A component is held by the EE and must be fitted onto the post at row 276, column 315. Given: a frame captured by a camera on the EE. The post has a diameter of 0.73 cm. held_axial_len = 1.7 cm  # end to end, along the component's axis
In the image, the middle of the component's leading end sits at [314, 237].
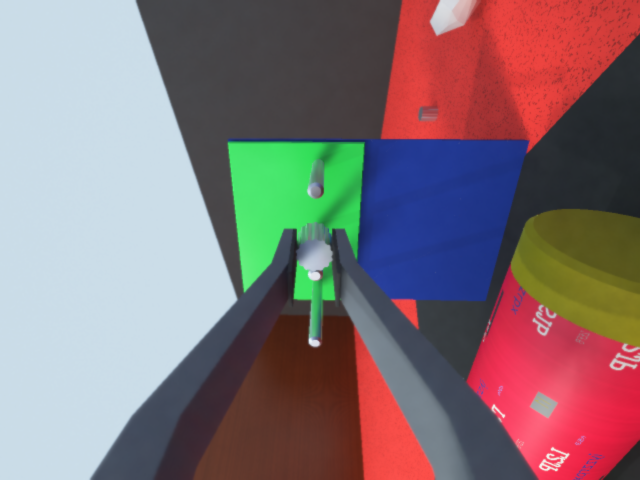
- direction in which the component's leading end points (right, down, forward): [0.00, -0.45, 0.89]
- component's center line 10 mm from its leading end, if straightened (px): [313, 246]
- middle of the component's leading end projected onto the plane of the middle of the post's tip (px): [314, 236]
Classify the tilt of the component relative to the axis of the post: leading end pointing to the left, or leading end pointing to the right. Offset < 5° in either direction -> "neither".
neither
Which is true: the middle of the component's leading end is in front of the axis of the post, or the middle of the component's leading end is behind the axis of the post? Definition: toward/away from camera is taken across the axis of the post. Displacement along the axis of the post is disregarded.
in front
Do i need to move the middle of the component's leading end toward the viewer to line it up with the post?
no
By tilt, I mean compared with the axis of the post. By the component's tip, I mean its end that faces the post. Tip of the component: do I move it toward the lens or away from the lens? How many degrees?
Away from the lens, 3°
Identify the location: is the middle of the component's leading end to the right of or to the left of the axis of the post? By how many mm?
left, 1.6 mm
